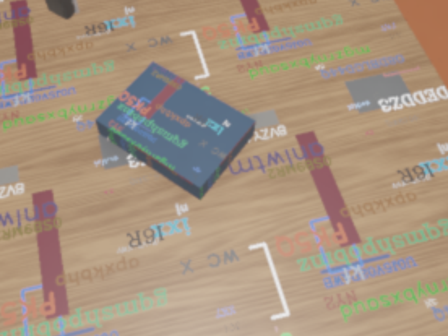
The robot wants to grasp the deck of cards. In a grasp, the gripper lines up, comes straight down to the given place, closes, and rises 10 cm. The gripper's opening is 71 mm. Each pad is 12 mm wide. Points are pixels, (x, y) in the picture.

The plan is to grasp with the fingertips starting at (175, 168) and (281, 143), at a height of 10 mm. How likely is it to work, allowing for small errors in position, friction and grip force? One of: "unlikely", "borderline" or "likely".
unlikely
